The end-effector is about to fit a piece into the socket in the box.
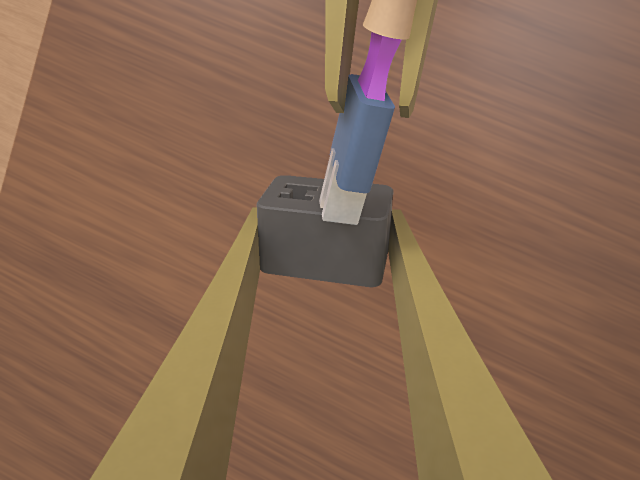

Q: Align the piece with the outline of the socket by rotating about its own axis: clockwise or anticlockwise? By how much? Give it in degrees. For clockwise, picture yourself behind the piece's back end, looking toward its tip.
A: Clockwise, 18°
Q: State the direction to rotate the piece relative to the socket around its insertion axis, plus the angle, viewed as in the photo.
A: clockwise, 18°
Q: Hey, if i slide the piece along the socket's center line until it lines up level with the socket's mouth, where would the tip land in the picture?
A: [337, 218]
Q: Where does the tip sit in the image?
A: [337, 213]
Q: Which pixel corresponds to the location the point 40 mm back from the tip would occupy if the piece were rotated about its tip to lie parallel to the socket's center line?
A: [344, 20]
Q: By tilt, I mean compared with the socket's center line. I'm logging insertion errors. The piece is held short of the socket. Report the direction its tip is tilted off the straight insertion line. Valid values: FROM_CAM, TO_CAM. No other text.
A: FROM_CAM
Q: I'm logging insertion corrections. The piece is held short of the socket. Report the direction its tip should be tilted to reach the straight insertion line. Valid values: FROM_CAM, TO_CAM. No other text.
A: TO_CAM
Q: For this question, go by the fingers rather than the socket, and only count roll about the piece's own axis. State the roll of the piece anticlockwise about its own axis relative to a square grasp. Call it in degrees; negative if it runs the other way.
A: 18
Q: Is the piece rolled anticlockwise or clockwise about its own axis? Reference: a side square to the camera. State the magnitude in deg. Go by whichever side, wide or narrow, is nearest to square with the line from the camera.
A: Anticlockwise, 15°
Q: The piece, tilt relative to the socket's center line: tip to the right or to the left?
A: Left
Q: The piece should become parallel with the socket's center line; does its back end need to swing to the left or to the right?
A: Left
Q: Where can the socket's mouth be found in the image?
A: [298, 191]
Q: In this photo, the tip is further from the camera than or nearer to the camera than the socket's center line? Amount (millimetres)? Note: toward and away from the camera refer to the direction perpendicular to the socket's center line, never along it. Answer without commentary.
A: Nearer, 14.0 mm
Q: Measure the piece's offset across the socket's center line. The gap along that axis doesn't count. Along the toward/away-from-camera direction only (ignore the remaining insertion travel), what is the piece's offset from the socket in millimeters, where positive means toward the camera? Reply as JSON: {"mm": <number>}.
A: {"mm": 14.0}
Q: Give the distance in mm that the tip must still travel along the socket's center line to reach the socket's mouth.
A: 1.1 mm
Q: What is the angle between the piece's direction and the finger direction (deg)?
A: 32°
